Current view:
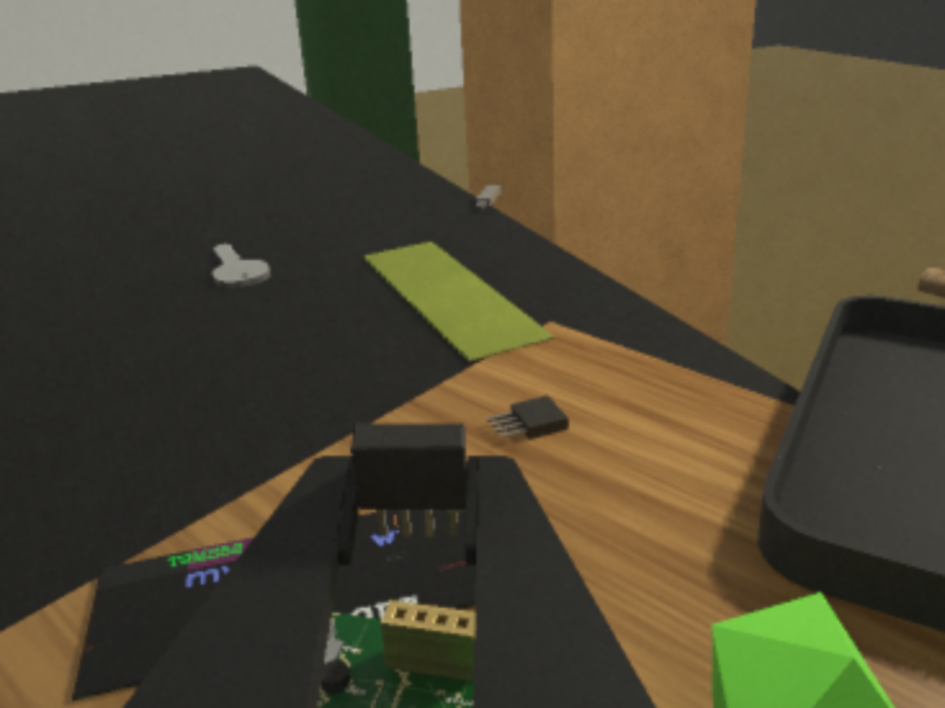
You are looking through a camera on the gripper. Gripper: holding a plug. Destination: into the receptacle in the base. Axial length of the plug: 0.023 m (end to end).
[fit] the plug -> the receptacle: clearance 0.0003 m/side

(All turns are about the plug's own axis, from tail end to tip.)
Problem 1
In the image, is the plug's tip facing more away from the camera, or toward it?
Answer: Away
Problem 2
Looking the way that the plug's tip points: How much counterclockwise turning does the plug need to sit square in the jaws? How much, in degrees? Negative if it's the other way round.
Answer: -1
